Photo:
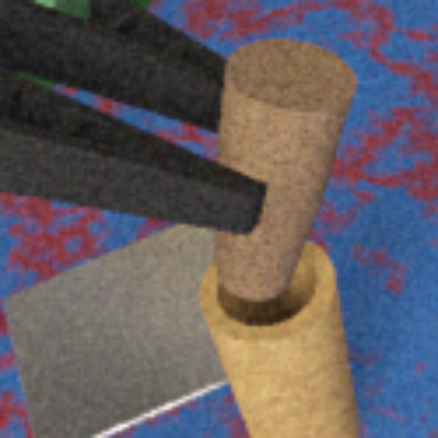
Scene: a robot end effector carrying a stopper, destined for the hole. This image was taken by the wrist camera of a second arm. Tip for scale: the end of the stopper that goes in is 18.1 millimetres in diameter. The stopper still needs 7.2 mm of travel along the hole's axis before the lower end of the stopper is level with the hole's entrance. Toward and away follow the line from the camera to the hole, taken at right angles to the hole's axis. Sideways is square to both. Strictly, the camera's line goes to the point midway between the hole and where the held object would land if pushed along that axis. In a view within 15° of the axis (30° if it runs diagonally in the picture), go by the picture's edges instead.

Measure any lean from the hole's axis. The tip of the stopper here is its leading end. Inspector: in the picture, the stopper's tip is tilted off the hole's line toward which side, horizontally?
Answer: Left
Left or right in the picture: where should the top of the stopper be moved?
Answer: Left
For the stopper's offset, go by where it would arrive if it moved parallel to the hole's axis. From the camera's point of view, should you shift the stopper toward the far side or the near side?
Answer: The far side
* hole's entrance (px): (266, 285)
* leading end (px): (254, 271)
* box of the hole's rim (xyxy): [216, 247, 317, 326]
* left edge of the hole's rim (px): (217, 299)
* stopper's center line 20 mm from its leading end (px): (269, 185)
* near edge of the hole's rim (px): (277, 324)
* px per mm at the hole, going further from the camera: 4.1
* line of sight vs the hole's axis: 41°
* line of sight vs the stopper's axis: 44°
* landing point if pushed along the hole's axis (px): (261, 296)
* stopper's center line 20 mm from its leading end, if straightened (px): (233, 191)
